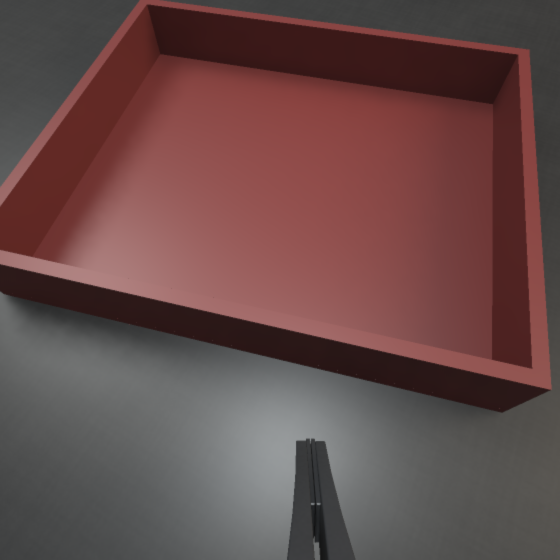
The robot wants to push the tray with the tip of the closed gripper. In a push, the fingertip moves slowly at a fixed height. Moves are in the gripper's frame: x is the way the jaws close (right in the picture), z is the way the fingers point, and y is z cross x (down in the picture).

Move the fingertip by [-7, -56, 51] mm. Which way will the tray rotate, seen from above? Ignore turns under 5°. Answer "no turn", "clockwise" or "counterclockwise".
no turn

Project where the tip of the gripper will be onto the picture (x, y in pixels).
[286, 206]

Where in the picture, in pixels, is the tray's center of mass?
[285, 174]
